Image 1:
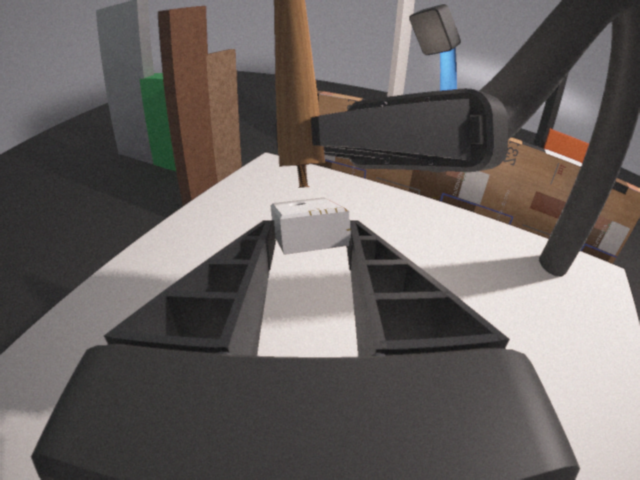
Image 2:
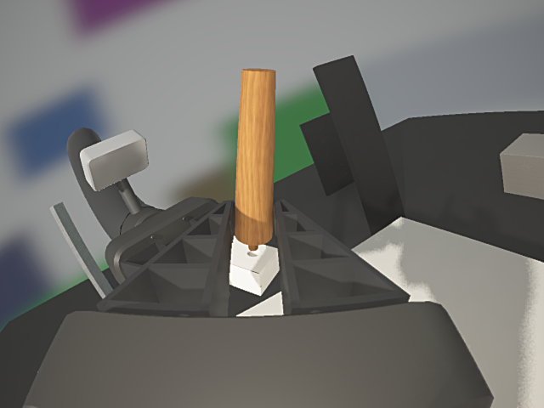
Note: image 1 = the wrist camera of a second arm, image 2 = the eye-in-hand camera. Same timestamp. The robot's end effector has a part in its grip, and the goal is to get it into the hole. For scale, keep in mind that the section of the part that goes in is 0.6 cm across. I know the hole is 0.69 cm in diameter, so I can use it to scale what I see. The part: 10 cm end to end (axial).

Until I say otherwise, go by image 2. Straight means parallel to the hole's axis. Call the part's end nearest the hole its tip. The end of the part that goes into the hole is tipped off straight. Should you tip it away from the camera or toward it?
toward
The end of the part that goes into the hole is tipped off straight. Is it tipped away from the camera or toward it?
away
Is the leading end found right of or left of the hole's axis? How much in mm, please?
right, 0.1 mm
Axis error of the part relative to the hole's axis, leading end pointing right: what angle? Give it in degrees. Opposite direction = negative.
-3.6
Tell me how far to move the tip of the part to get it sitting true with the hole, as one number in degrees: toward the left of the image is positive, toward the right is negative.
-3.6°
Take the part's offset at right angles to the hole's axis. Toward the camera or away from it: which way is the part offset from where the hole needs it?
Toward
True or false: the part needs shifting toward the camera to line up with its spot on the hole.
False
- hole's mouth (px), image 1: [297, 204]
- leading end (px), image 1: [304, 187]
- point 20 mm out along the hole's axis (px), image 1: [294, 160]
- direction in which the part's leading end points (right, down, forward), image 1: [0.08, 0.98, 0.19]
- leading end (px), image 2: [253, 248]
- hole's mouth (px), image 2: [253, 252]
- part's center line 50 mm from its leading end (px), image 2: [255, 170]
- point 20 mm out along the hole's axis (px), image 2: [251, 225]
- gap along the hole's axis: 7.0 mm
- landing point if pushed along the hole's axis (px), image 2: [253, 257]
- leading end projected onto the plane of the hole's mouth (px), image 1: [305, 202]
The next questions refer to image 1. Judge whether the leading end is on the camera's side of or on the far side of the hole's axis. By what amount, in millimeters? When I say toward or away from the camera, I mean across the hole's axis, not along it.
far side, 3.2 mm
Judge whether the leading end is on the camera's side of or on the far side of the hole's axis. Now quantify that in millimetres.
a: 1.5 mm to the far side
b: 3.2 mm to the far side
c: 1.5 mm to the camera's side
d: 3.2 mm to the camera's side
b
